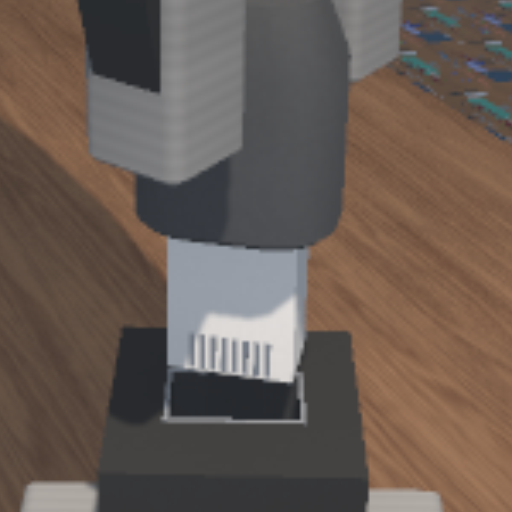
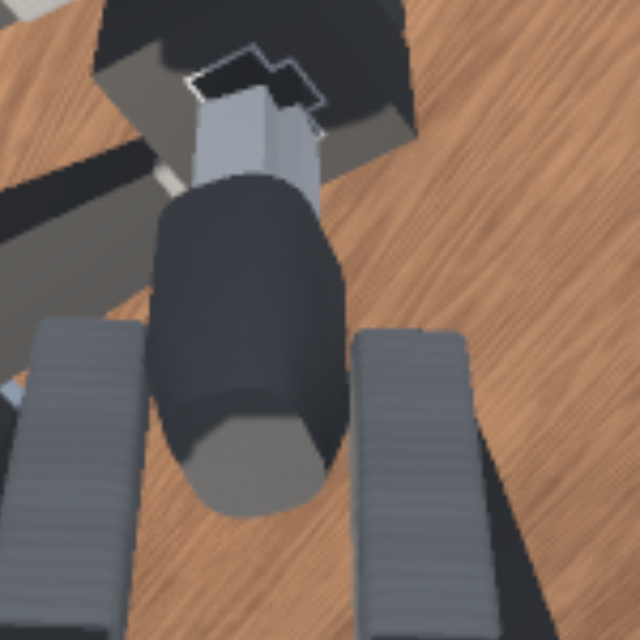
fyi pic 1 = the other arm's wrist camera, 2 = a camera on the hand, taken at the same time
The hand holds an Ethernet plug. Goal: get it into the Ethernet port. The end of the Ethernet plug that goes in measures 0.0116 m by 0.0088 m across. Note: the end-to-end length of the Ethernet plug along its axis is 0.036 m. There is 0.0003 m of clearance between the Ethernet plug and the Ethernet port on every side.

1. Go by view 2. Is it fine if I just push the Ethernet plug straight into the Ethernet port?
Not yet. Twist the Ethernet plug 12° counterclockwise, as seen from its tail end. Then slide it straight in.

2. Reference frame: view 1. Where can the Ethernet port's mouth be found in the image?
[234, 395]

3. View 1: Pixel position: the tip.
[236, 356]

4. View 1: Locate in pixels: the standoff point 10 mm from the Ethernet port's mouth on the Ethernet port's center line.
[236, 304]

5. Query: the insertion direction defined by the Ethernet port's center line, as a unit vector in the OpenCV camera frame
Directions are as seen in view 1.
[-0.02, 0.93, 0.37]

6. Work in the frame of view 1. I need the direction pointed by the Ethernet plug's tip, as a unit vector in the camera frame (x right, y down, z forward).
[-0.02, 0.93, 0.36]

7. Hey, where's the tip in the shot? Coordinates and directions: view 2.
[254, 138]

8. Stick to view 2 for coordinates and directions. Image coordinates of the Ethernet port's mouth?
[255, 107]

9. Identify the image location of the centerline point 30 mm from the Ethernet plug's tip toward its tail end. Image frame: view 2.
[247, 391]

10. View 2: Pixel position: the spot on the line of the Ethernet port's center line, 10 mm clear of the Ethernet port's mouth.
[253, 177]

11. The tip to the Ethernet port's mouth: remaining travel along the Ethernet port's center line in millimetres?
4.4 mm

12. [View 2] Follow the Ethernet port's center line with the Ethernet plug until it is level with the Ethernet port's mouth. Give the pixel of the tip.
[255, 108]

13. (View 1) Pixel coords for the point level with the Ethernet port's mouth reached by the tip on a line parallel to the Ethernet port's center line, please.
[235, 396]

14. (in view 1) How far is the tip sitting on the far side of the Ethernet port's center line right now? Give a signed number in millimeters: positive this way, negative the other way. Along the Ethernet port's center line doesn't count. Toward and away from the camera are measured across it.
0.0
